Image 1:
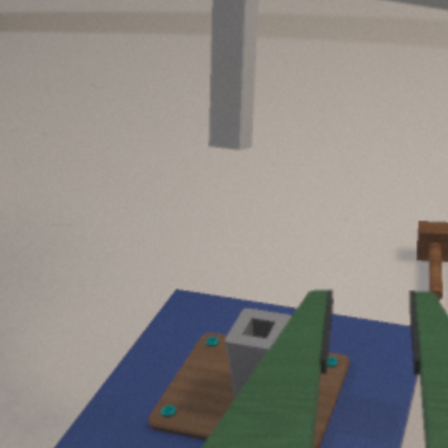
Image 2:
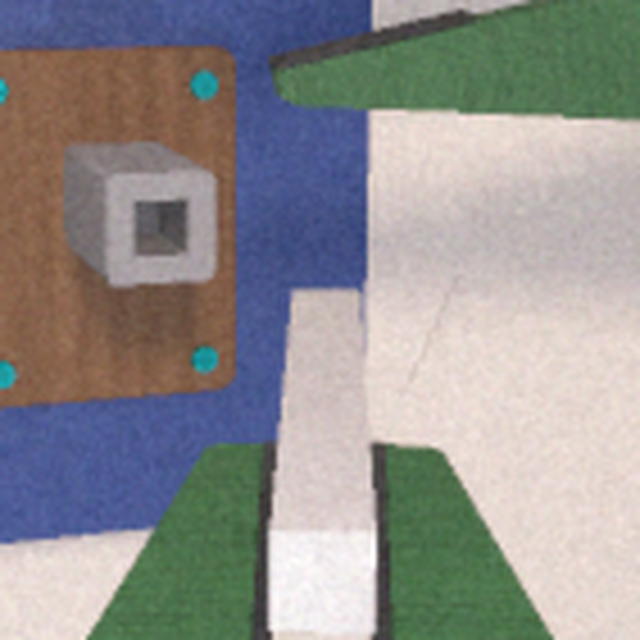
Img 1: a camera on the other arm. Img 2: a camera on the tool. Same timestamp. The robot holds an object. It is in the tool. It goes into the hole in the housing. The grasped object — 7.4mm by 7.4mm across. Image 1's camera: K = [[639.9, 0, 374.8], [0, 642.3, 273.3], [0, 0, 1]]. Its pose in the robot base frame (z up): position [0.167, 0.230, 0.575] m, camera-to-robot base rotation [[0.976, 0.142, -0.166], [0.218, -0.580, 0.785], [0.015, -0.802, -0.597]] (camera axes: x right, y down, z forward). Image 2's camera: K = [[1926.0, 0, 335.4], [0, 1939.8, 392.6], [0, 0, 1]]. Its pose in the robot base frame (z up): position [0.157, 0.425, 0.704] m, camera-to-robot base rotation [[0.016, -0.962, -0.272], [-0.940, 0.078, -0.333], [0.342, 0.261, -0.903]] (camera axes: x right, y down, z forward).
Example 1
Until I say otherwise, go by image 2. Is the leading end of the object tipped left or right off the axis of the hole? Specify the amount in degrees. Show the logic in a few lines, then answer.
Leading end at (325, 324)
50 mm back along its center line: (324, 456)
If it were straight, that would be at (520, 457)
The difference has a component of 184.1 px left
At about 10.85 px/mm, that's 184.1 / 10.85 = 17.0 mm
Its rear end leans asin(17.0 / 50) = 20° that way, so its leading end points right
So: Right, 20°
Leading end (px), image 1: (230, 147)
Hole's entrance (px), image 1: (258, 328)
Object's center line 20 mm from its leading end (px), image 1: (233, 55)
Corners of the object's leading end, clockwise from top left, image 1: (208, 146), (222, 143), (251, 147), (239, 150)
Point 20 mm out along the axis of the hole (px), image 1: (252, 271)
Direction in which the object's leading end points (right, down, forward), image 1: [-0.10, 0.95, 0.30]
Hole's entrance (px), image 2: (161, 228)
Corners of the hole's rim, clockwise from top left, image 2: (133, 201), (188, 199), (188, 254), (134, 257)
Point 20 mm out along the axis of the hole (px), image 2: (202, 257)
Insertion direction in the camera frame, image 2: [-0.34, -0.26, 0.90]
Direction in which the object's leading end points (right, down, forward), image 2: [0.00, -0.26, 0.97]
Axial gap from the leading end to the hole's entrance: 57.9 mm
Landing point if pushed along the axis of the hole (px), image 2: (183, 226)
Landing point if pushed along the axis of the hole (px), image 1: (255, 335)
